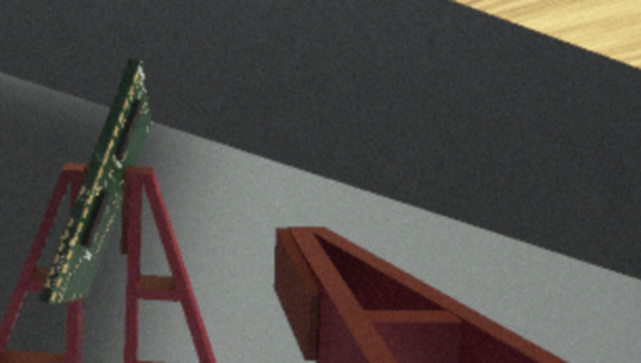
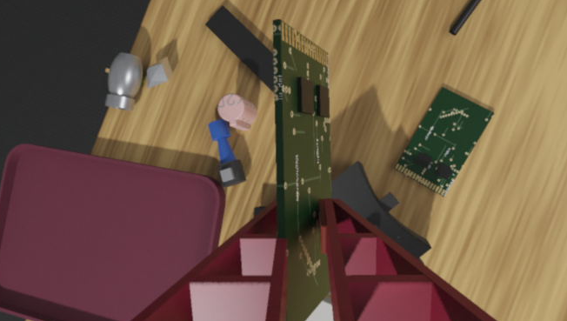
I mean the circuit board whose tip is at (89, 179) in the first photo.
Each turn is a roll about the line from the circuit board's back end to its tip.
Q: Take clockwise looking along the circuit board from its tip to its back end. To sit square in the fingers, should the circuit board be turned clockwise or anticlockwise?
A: anticlockwise

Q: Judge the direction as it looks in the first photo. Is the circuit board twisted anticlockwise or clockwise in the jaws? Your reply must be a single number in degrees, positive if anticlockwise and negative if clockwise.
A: -18

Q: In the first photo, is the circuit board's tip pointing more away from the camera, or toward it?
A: toward
